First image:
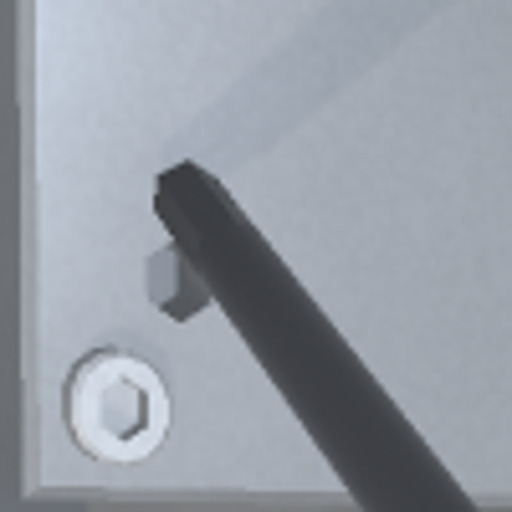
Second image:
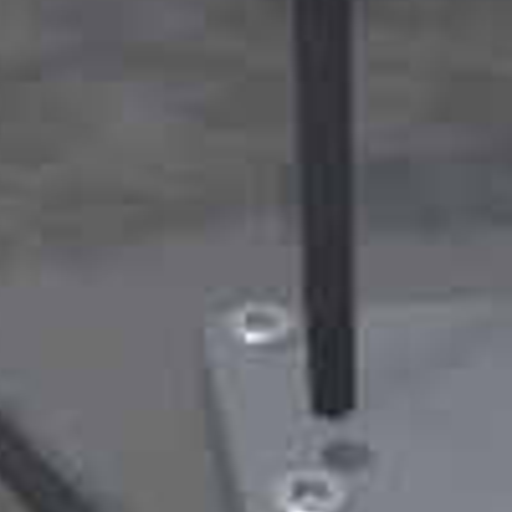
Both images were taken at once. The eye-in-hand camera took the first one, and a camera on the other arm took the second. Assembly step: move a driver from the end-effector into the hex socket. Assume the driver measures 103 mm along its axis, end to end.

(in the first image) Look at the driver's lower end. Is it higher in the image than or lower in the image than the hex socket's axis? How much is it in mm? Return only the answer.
higher, 5.2 mm
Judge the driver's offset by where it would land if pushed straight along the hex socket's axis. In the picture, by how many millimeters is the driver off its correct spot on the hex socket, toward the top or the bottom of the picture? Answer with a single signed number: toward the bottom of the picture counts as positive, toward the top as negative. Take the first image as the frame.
-5.2 mm
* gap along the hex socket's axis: 2.2 mm
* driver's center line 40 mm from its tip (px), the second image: (323, 89)
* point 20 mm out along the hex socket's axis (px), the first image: (330, 313)
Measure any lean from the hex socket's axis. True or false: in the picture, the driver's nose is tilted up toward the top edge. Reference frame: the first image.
True
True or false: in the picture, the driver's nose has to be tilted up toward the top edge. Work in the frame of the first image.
False
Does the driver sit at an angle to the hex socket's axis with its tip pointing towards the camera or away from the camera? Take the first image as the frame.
away
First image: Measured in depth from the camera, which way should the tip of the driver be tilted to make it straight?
Toward the camera
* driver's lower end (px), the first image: (184, 192)
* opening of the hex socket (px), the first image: (179, 280)
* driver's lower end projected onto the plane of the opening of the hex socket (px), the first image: (169, 190)
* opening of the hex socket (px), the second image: (347, 456)
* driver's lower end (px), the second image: (332, 403)
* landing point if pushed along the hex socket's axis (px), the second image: (331, 423)
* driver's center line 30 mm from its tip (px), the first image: (356, 426)
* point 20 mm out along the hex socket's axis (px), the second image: (359, 264)
